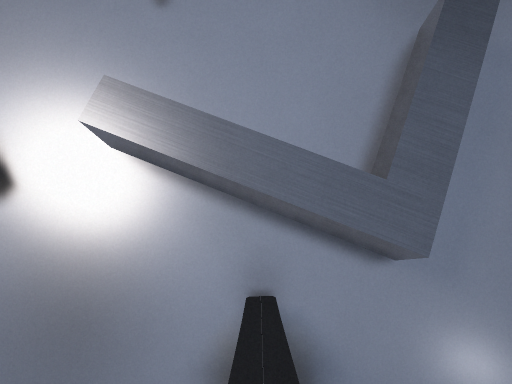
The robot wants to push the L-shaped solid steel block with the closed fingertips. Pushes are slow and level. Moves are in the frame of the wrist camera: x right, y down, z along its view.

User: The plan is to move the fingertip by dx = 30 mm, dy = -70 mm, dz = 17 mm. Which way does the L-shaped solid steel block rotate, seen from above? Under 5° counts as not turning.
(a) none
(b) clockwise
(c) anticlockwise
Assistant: a

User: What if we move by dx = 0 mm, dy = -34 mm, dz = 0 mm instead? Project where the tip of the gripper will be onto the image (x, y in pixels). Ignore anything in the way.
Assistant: [260, 227]

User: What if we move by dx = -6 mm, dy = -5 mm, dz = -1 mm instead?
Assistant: [248, 289]
